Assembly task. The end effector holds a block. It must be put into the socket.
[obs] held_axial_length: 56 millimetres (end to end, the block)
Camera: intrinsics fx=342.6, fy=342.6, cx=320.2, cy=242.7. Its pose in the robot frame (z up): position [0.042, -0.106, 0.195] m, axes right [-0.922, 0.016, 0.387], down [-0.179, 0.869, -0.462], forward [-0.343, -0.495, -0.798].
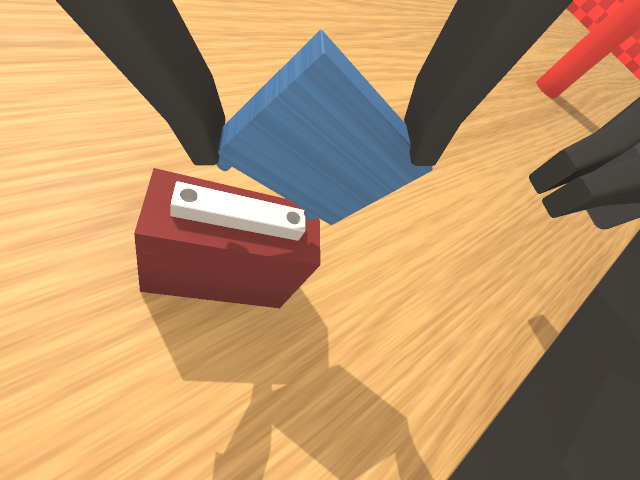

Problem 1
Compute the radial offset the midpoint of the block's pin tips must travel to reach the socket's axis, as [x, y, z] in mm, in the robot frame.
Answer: [7.3, 0.3, 0.0]

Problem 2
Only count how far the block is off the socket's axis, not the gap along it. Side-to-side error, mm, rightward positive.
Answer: 7.0 mm

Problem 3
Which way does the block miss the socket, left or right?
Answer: right

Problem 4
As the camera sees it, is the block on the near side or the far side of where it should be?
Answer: the far side

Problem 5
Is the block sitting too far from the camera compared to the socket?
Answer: Yes

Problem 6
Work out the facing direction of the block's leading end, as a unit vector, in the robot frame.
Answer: [0.42, 0.04, -0.91]

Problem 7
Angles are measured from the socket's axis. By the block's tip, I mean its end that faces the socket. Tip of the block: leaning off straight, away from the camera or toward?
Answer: Toward

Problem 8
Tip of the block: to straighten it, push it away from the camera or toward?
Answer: Away

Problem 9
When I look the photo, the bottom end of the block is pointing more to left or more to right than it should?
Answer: left

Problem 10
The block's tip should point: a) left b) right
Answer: b

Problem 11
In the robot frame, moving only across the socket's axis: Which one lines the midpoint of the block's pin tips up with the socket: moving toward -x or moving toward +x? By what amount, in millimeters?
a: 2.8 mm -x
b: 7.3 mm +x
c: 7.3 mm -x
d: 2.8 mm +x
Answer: b
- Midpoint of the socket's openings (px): (244, 207)
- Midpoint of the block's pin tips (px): (269, 192)
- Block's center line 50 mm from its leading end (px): (370, 120)
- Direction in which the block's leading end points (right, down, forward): [-0.74, 0.38, 0.56]
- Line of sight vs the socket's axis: 35.8°
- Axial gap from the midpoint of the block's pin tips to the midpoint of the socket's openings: 13.0 mm
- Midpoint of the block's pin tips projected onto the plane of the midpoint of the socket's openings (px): (261, 210)
